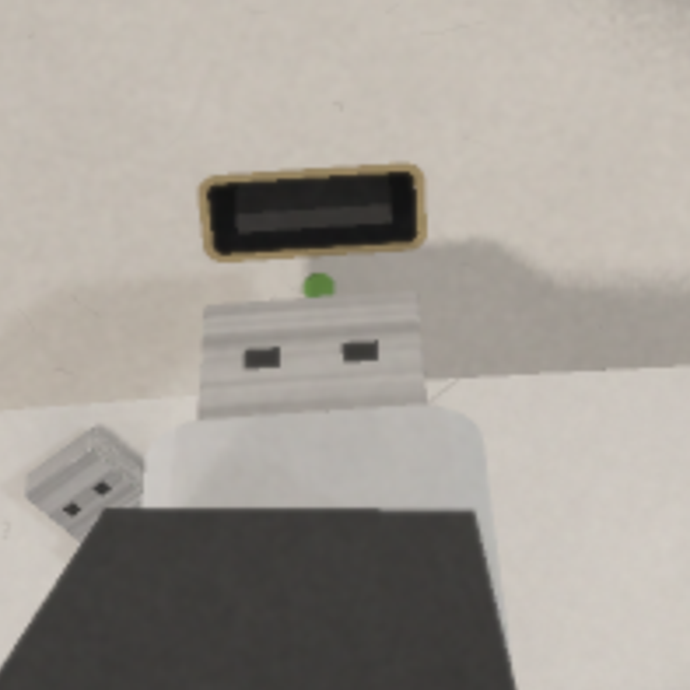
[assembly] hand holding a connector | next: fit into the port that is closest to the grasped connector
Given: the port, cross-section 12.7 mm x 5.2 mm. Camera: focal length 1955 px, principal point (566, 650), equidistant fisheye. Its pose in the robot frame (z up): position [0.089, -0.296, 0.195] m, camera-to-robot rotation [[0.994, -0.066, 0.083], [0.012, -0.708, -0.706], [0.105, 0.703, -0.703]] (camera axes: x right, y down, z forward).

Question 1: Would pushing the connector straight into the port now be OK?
Yes. It's lined up and straight, so slide it straight in.
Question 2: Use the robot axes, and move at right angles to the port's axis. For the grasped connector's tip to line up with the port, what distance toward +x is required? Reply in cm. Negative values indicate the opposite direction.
0.00
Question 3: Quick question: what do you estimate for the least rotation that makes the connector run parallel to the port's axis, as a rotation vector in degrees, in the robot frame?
[0, 0, 0]
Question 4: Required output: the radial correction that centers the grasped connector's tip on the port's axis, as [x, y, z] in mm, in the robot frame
[0.0, 0.1, 0.0]
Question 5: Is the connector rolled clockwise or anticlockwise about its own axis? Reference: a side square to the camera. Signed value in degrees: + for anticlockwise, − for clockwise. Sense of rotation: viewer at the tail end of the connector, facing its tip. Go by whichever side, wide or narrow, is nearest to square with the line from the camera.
+3
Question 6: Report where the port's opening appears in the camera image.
(313, 213)
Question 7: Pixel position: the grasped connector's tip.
(312, 327)
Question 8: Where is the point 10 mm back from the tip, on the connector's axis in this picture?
(314, 437)
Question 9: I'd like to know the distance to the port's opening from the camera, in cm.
12.1 cm
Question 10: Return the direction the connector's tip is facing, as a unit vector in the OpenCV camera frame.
[-0.11, -0.70, 0.70]
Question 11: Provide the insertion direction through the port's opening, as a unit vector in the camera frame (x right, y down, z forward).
[-0.11, -0.70, 0.70]
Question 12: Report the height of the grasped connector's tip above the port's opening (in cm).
1.21
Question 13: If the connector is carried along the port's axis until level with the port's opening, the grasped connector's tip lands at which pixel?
(312, 214)
